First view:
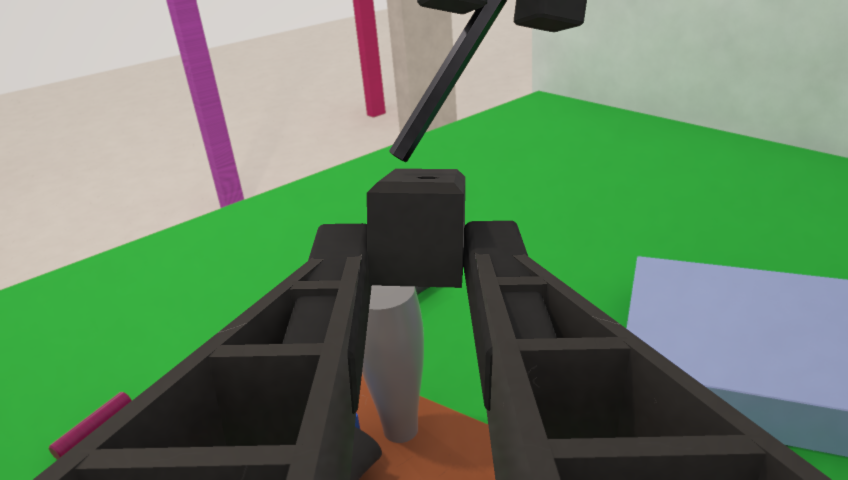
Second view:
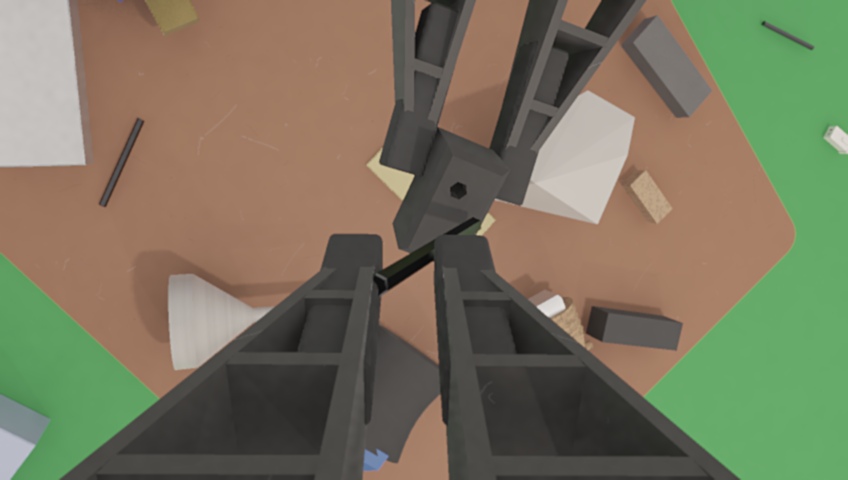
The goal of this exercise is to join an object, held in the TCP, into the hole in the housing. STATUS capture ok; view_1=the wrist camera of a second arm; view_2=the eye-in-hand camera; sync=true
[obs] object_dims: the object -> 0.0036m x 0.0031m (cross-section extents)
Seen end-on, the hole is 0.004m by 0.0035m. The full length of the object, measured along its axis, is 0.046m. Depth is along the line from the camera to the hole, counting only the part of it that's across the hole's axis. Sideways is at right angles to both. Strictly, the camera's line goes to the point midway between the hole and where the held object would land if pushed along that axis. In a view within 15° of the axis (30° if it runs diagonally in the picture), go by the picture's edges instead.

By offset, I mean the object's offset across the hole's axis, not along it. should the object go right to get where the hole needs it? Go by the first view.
yes
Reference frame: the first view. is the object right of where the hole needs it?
no
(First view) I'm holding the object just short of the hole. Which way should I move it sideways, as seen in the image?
Right.
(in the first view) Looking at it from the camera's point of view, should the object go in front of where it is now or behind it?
front
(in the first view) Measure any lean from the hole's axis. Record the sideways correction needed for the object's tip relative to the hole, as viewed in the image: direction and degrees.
Right, 32°
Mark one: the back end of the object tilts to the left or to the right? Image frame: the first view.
right
